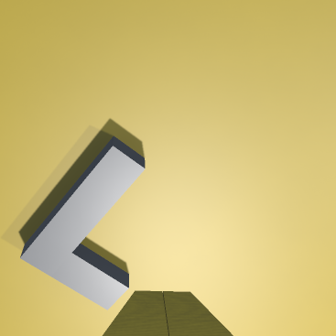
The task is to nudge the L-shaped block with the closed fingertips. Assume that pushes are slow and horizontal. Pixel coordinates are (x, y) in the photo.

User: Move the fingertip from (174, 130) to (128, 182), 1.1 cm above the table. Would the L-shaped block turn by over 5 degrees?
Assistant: No
